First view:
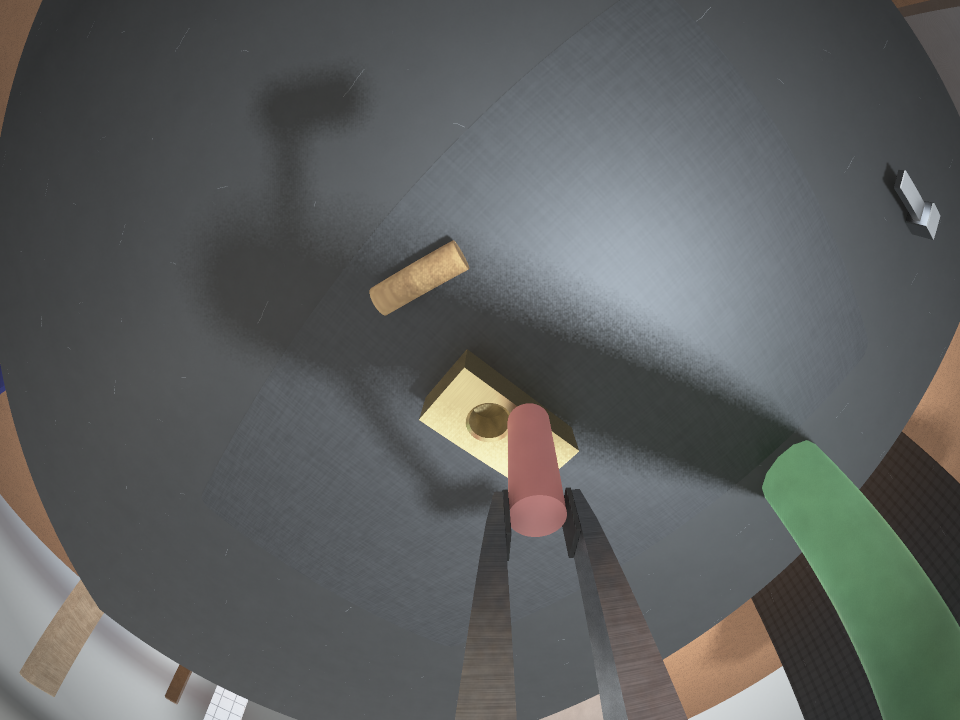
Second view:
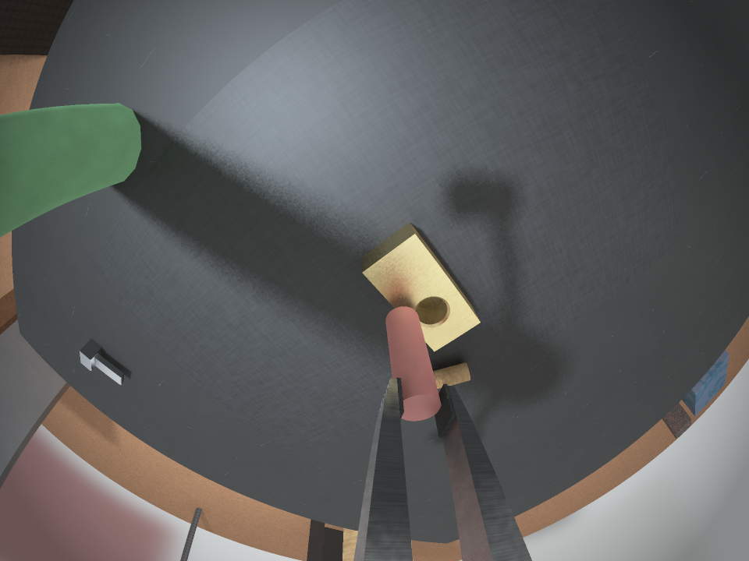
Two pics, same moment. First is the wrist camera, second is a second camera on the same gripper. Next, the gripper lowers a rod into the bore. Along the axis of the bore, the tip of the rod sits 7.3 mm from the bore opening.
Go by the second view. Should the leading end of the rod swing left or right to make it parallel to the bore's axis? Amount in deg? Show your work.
Leading end at (402, 320)
50 mm back along its center line: (412, 373)
If it were straight, that would be at (410, 370)
The difference has a component of 1.0 px right
At about 1.8 px/mm, that's 1.0 / 1.8 = 0.6 mm
Its tail end leans asin(0.6 / 50) = 1° that way, so its leading end points left
=> 1° right
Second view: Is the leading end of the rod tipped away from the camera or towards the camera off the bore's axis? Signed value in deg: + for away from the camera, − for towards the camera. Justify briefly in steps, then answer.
If it were straight, the rod would be seen about 35° from end-on
It's seen about 38° from end-on
Its tail end leans 38 - 35 = 3° away from the camera, so its leading end points towards the camera
=> -3
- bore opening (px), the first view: (489, 423)
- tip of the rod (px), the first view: (528, 421)
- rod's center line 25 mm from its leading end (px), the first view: (531, 447)
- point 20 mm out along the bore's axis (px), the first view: (489, 443)
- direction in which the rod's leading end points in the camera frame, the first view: [0.06, -0.35, 0.93]
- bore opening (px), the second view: (432, 312)
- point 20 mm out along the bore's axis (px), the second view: (437, 328)
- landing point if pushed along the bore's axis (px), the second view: (401, 314)
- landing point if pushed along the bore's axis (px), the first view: (527, 414)
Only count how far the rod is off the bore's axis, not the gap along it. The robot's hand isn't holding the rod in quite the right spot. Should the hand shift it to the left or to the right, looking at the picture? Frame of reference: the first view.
It should shift it to the left.
